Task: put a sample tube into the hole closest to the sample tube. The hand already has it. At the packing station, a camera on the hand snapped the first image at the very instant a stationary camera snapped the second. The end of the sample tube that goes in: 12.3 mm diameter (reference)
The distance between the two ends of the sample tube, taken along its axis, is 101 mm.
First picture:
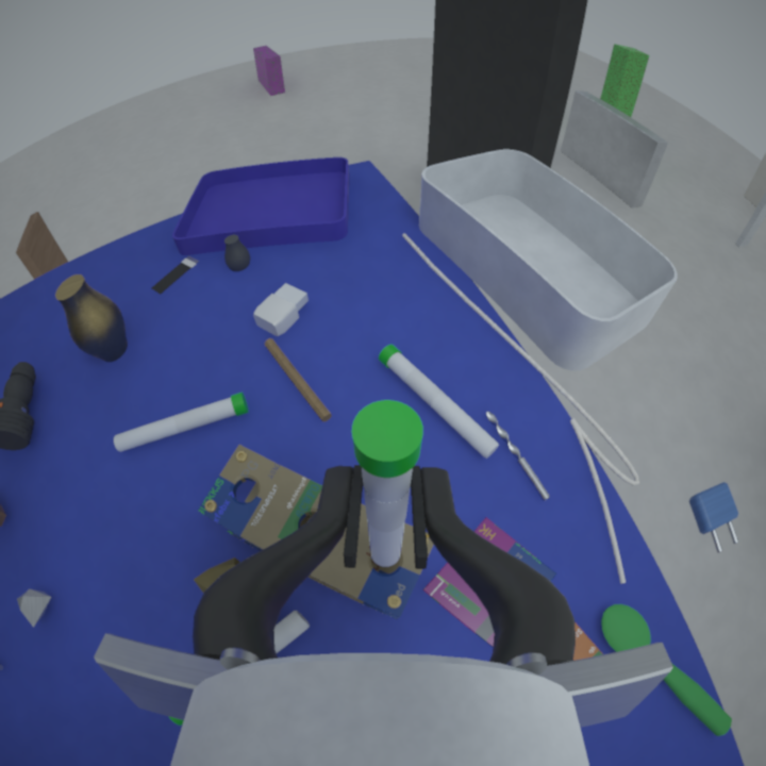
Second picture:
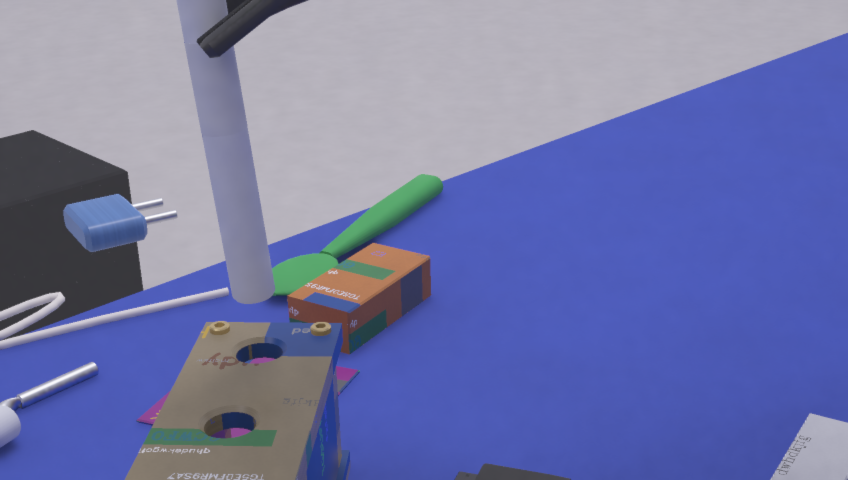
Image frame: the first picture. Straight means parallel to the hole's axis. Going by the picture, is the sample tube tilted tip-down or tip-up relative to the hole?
tip-down
